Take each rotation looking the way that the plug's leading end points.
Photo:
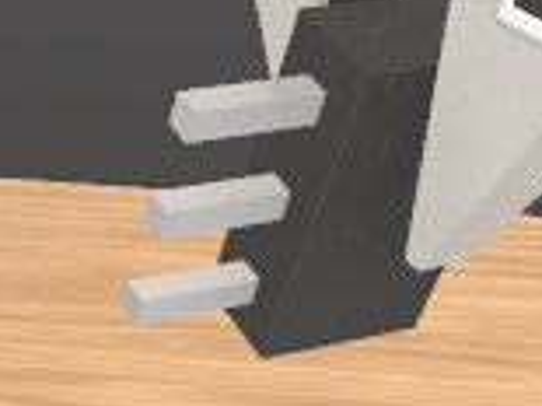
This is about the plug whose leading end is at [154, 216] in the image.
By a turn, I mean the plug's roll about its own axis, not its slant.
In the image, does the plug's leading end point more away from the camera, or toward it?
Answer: Toward
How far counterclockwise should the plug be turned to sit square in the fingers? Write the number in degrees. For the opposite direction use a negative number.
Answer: -8
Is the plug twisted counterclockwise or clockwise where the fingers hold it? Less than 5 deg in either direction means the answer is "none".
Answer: Counterclockwise
